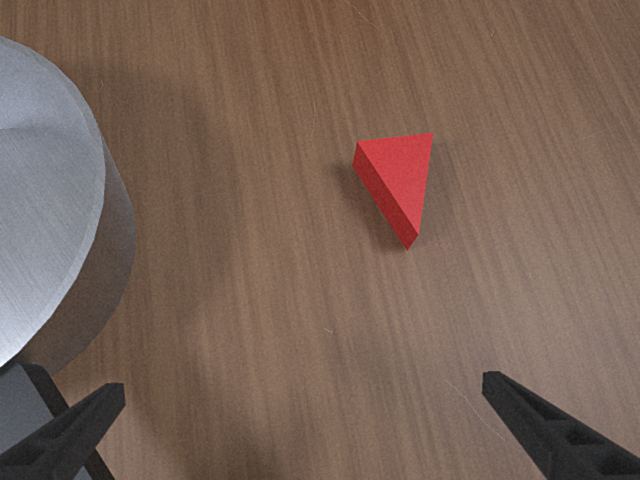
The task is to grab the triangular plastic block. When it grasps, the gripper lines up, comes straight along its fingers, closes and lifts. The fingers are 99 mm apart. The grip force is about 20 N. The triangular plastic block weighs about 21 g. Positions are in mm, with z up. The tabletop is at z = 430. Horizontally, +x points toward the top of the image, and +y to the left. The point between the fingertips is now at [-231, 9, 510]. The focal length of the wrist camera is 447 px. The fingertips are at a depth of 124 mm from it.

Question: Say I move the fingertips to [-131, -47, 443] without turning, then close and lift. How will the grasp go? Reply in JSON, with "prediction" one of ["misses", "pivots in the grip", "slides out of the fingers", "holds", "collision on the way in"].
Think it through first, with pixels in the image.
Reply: Open fingertips: [321, 181] and [518, 178]
Their height above the table: 13 mm
Way in: clear.
The fingers overlap it by 15 mm from their tips.
Width at the pads: 25 mm
Once gripped, the pads press on it about 20° from head-on.
Weight: about 21 g
Center of mass: [397, 179]
The pads can hold that.
Answer: {"prediction": "holds"}

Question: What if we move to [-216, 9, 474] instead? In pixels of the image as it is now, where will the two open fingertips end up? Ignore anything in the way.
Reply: [169, 350] and [440, 343]

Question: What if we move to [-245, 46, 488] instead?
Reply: [25, 442] and [344, 431]

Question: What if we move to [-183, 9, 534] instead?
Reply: [116, 199] and [493, 193]

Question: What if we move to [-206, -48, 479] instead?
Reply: [327, 322] and [594, 316]
